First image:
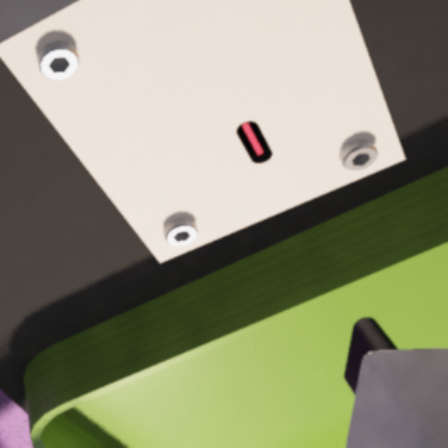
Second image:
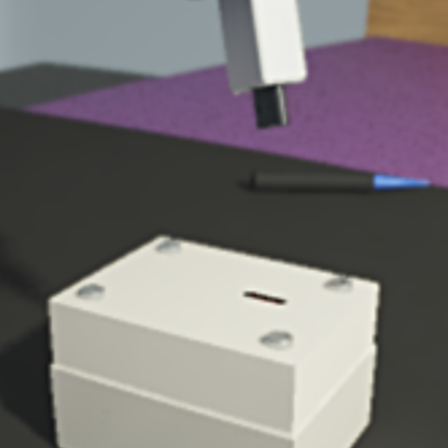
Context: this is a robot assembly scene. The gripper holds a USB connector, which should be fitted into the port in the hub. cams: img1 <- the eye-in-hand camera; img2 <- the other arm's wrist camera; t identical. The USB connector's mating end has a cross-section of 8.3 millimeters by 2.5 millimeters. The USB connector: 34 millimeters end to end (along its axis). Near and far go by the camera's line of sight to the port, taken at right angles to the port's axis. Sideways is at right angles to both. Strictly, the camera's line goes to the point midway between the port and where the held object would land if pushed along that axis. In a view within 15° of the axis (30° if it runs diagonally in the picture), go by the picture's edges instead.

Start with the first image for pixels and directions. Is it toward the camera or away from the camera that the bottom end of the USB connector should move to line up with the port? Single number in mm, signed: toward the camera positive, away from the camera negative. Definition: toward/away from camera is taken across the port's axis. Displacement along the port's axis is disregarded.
-0.1

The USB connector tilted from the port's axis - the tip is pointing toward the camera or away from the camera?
away

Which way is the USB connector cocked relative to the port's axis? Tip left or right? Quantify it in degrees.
left, 7°

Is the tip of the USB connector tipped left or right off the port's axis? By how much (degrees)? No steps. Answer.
left, 7°

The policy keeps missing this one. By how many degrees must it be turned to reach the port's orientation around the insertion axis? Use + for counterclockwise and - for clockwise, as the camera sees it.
31°

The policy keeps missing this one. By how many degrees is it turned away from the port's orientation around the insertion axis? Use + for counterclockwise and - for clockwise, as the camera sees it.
-31°
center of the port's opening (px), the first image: [254, 142]
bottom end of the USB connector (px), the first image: [359, 349]
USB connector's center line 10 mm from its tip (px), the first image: [412, 424]
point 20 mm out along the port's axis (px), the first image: [313, 262]
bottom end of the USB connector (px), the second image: [273, 127]
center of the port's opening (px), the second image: [265, 298]
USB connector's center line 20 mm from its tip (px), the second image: [256, 11]
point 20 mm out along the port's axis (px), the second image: [269, 191]
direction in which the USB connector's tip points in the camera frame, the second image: [0.14, 0.97, 0.19]
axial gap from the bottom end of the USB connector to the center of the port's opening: 31.1 mm
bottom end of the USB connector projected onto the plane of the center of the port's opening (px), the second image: [265, 297]
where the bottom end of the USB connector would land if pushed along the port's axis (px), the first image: [256, 141]
